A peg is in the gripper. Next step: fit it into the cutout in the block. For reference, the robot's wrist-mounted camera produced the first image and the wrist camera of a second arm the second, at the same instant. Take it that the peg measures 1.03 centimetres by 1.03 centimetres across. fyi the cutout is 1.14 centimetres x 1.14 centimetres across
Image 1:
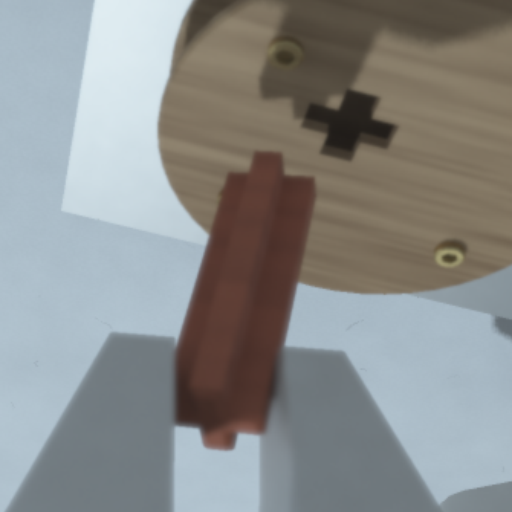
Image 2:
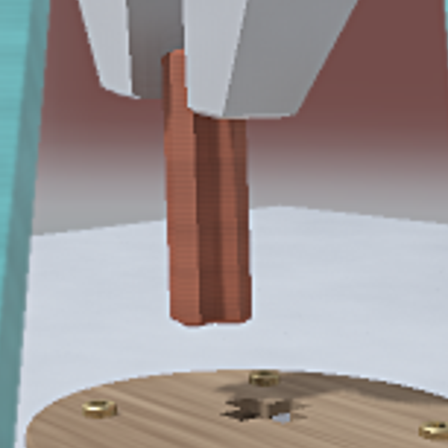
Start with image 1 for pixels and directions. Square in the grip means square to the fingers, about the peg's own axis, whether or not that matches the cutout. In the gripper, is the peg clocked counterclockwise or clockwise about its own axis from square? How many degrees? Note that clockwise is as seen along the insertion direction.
counterclockwise, 15°
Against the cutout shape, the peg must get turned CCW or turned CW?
CW
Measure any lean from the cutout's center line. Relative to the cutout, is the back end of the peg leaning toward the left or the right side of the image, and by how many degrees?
Toward the left side, 5 degrees
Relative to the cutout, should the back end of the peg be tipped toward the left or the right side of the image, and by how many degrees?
Toward the right side, 5 degrees
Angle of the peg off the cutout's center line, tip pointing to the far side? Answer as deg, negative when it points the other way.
+2
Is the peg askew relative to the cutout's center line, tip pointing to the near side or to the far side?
far side
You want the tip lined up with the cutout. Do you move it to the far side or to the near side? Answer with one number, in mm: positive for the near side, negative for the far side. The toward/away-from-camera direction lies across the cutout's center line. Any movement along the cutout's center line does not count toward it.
0
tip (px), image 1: (273, 180)
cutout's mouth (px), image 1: (349, 126)
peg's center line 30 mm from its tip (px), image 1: (221, 384)
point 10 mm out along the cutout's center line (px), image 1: (345, 184)
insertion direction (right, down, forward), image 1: [0.12, -0.77, 0.63]
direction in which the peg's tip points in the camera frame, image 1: [0.21, -0.74, 0.64]
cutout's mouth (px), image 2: (265, 410)
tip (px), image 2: (211, 322)
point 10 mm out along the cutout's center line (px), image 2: (267, 331)
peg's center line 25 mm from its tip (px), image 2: (204, 126)
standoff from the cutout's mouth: 10 mm
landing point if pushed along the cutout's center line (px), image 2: (209, 399)
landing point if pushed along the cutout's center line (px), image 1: (280, 123)
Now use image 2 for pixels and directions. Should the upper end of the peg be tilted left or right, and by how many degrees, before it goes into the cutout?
Right, 3 degrees
